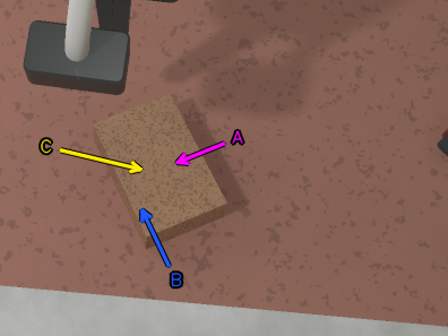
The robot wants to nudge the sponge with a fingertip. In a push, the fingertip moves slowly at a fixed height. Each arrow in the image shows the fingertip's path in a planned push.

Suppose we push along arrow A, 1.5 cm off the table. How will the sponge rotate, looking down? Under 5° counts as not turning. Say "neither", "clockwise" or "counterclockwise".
neither
